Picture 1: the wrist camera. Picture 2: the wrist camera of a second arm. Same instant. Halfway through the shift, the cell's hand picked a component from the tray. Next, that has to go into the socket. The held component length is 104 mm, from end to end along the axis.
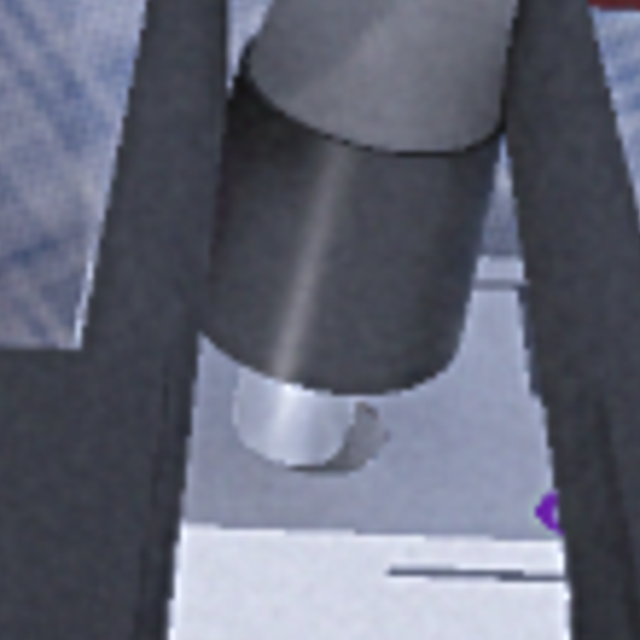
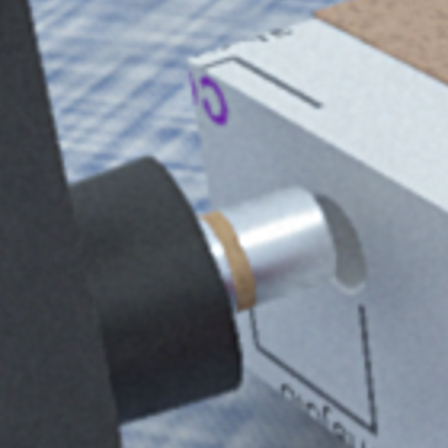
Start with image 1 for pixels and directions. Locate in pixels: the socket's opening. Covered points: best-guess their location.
[323, 431]
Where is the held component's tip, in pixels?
[288, 427]
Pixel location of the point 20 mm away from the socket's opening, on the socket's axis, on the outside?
[330, 303]
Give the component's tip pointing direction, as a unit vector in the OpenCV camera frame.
[-0.20, 0.89, 0.40]
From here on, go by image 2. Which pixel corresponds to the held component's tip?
[314, 232]
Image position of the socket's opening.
[334, 244]
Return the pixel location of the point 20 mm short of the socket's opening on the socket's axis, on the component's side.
[216, 292]
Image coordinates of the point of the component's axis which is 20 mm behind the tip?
[181, 277]
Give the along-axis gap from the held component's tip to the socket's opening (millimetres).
5.7 mm
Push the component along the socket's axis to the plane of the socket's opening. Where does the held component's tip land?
[347, 219]
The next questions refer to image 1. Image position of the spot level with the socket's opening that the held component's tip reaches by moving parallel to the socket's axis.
[286, 463]
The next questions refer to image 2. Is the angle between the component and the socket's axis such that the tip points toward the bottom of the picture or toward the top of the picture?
Down
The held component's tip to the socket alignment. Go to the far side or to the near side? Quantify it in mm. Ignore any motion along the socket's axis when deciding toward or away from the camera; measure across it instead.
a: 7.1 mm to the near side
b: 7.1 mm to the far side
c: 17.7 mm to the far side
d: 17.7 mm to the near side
b
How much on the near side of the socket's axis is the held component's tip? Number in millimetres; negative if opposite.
7.1
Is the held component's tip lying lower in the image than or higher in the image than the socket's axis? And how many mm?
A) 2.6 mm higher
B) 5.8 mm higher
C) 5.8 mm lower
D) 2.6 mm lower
A
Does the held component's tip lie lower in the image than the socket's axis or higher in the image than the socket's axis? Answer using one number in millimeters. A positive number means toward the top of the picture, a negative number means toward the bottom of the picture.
2.6
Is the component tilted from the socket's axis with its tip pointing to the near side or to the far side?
Near side
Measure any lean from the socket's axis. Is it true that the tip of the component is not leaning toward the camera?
No
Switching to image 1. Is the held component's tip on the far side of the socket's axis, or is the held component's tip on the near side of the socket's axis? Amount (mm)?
Near side, 6.1 mm
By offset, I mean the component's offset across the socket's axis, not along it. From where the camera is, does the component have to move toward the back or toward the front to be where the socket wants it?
back
